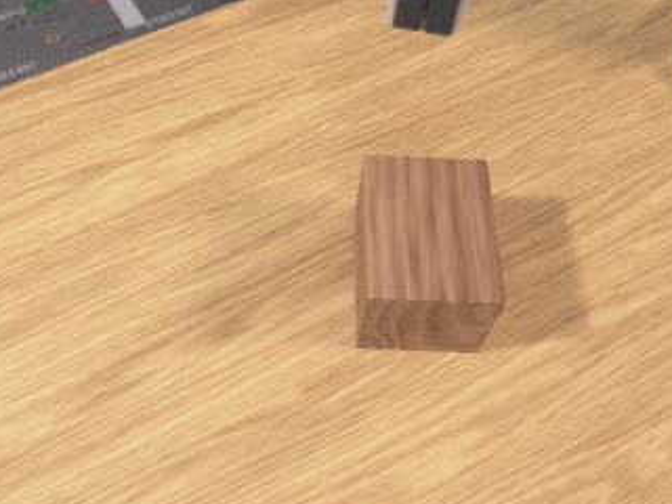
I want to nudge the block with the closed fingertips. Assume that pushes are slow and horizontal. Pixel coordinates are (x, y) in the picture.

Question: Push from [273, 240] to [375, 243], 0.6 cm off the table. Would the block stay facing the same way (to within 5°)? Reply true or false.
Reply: false
